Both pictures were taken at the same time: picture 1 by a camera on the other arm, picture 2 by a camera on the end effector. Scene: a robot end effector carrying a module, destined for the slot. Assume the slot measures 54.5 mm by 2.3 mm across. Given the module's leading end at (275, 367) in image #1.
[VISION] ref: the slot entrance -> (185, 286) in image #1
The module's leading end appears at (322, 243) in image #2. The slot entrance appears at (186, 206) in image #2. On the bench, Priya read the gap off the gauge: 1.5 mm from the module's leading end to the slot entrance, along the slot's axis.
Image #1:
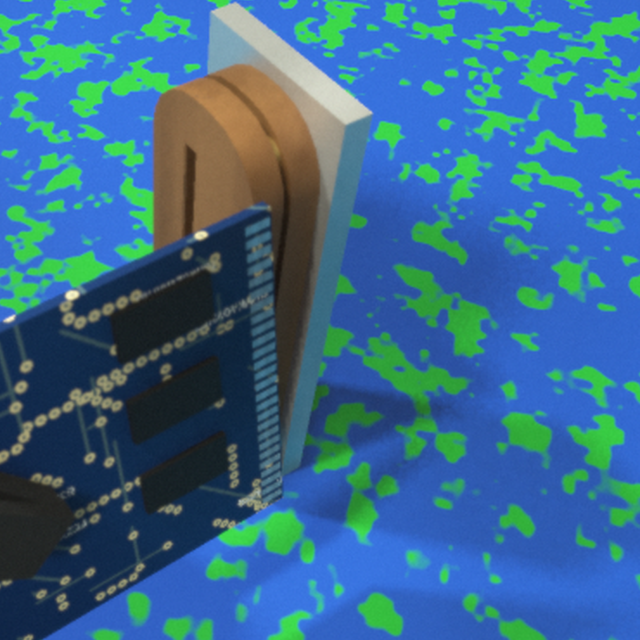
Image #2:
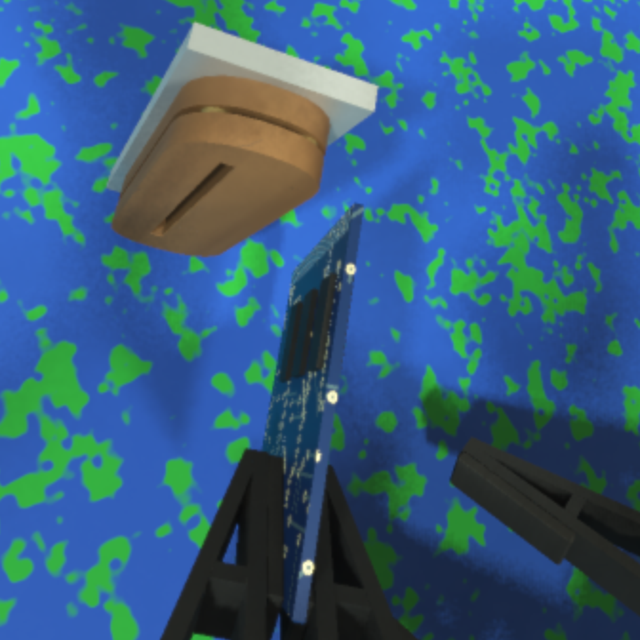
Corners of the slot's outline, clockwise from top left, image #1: (185, 145), (195, 154), (185, 395), (177, 386)
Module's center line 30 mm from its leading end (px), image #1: (87, 467)
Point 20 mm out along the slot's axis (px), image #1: (74, 337)
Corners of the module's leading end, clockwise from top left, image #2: (352, 203), (363, 205), (301, 271), (293, 269)
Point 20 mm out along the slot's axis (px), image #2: (157, 317)
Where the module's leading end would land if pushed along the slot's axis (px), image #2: (323, 235)
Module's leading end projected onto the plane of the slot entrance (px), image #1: (283, 362)
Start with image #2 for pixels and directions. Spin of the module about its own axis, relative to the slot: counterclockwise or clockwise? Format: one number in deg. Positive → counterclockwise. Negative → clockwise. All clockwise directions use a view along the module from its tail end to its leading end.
11
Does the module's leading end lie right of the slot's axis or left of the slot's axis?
Right
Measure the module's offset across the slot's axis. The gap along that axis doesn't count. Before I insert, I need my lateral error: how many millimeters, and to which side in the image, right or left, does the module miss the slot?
25.5 mm, right
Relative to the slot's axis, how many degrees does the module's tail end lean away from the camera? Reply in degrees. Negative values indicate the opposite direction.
1
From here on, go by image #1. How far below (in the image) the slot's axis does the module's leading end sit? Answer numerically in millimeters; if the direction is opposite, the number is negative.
16.5
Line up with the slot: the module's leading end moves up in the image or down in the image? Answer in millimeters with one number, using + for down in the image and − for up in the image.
-16.5
